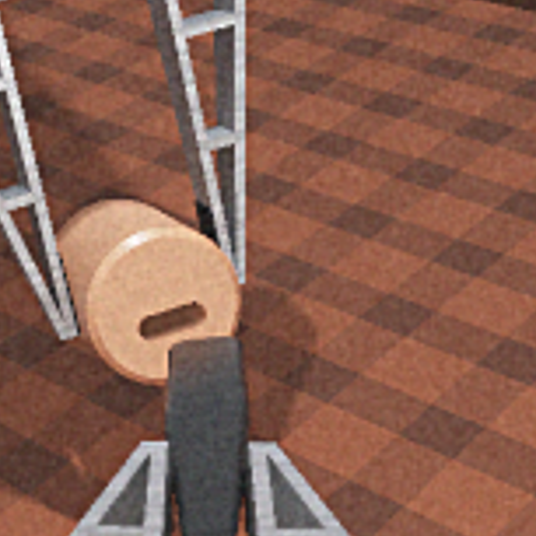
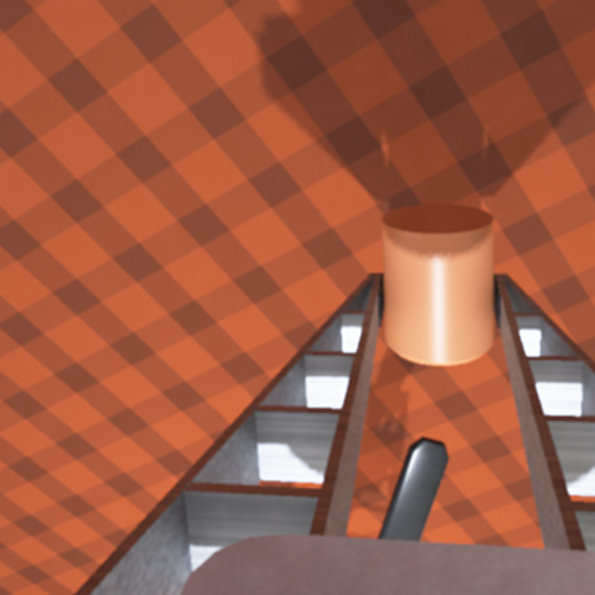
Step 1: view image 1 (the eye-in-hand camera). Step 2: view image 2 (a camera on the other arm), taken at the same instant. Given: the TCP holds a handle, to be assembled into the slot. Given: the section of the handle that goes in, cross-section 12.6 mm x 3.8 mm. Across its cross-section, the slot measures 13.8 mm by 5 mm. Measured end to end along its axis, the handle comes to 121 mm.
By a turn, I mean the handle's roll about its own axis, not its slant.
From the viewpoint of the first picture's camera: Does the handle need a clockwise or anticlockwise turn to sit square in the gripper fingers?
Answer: clockwise
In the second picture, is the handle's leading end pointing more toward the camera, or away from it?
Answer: toward
